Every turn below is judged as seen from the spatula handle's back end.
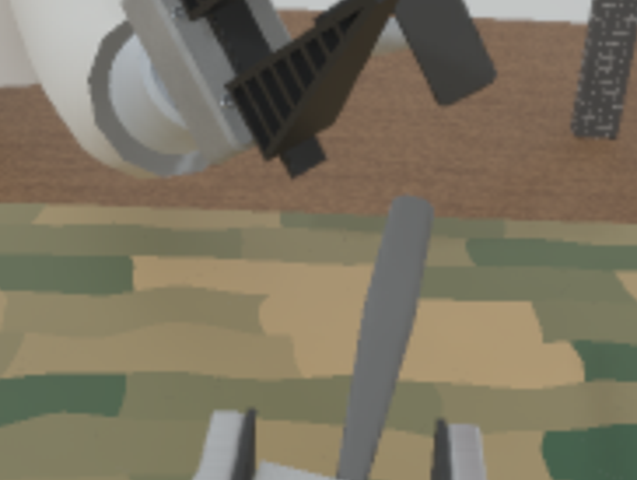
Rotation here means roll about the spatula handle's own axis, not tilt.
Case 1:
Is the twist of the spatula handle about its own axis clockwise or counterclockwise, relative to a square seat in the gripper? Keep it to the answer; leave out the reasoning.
clockwise
